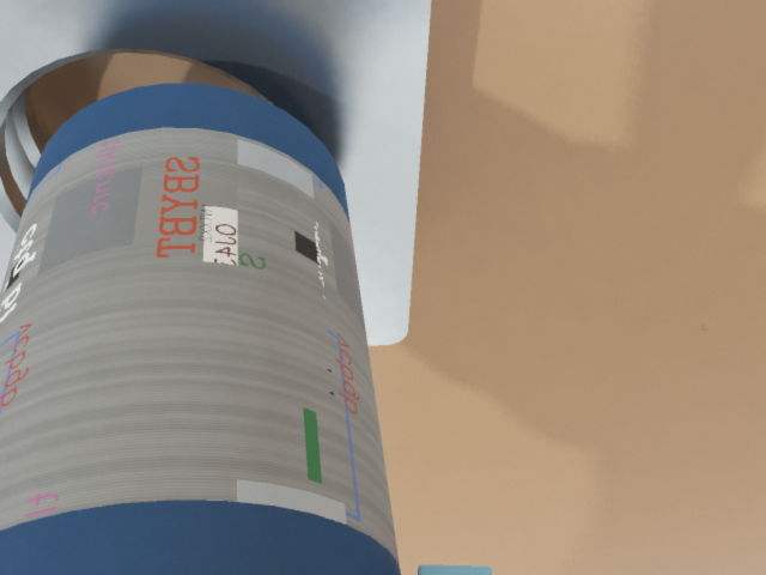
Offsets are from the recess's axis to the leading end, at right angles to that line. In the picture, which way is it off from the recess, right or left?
right
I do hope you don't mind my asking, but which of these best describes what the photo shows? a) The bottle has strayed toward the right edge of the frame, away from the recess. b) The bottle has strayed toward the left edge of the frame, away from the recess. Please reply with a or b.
a
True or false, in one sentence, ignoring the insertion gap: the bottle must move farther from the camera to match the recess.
True, it must move farther from the camera.
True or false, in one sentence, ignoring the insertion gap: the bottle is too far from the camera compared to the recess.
False, it is not too far from the camera.
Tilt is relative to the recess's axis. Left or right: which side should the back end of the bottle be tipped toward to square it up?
Left
